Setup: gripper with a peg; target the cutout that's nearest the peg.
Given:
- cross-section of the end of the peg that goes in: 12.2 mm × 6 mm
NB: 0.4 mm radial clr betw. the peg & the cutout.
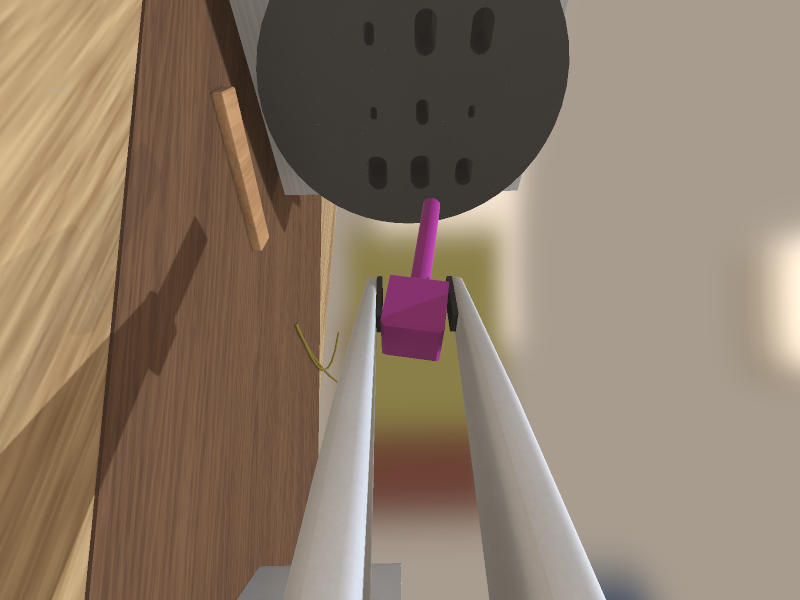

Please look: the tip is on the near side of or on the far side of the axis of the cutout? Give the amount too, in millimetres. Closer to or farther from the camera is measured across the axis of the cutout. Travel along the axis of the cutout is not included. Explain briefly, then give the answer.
Tip at (431, 210), cutout at (422, 112)
Gap along the axis ≈ 82.8 mm
Pushed straight in, it lands at (419, 100)
Its miss has a component of 12.0 px to the near side
Scale that way ≈ 1.99 px/mm
Offset = 12.0 / 1.99 = 6.0 mm
Final answer: Near side, 6.0 mm
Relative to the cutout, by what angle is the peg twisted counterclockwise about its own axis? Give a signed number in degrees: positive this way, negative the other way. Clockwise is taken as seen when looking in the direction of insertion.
-1
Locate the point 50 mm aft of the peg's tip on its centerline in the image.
(414, 322)
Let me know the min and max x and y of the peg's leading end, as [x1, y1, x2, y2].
[424, 198, 438, 222]
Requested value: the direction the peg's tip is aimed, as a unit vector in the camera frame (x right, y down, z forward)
[0.14, -0.78, 0.61]
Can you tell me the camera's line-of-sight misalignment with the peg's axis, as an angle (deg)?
39 deg
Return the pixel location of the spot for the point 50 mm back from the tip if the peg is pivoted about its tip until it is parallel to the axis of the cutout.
(442, 323)
